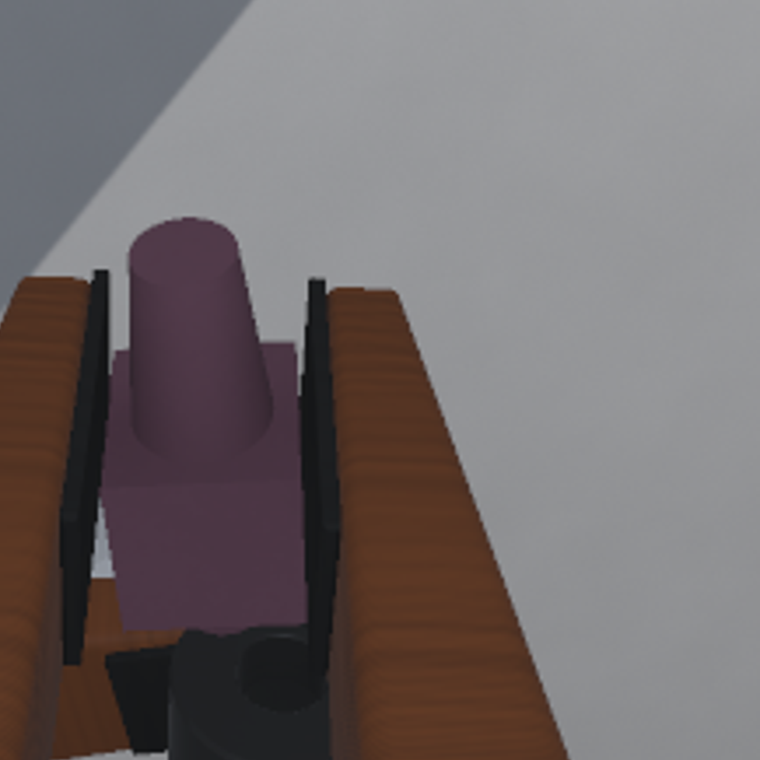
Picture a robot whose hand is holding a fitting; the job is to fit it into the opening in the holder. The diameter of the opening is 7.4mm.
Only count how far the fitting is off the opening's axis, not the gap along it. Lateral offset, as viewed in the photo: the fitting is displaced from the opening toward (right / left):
Left

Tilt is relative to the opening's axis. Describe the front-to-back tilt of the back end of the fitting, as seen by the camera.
Leaning toward the camera

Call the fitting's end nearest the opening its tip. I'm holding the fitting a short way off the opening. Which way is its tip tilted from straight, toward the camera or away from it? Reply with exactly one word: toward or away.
away

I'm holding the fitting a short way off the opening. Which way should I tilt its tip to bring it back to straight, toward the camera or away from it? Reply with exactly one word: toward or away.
toward

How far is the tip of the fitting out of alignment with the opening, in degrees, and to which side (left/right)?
6 degrees, right

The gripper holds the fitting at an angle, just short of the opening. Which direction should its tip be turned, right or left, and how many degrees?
Left, 6 degrees
